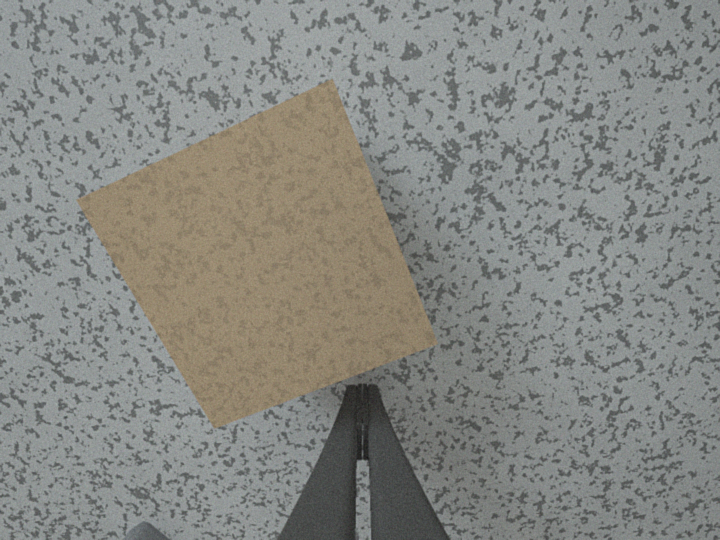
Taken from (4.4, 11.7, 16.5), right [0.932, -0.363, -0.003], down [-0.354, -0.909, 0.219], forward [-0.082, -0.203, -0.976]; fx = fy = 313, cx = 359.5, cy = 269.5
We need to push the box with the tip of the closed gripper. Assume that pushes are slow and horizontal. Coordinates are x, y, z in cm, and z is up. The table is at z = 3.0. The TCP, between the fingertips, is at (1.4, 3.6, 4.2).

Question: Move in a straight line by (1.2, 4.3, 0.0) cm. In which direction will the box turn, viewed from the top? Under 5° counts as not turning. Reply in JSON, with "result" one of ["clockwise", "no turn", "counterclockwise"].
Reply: {"result": "counterclockwise"}
